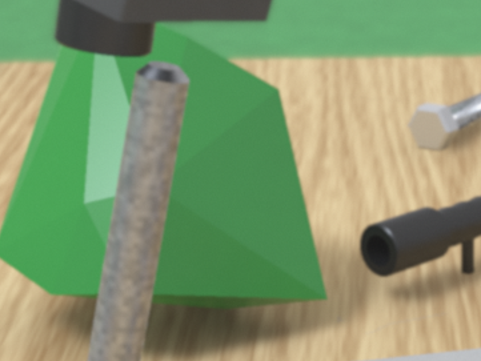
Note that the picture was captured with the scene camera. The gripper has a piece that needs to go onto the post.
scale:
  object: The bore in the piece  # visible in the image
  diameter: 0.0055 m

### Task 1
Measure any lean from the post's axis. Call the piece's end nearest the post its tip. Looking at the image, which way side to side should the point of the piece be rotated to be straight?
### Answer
Left
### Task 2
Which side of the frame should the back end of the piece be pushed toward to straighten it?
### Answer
Right
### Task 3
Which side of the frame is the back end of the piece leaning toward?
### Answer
Left
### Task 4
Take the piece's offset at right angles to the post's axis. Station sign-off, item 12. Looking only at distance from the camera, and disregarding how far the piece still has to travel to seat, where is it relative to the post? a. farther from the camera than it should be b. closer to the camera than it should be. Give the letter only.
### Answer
a
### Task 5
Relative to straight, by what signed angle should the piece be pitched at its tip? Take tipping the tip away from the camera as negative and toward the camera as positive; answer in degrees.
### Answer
-2.6°
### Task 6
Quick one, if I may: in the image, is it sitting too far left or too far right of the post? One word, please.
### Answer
left
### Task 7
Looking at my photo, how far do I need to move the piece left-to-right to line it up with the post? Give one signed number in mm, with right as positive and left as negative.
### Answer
+6.0 mm
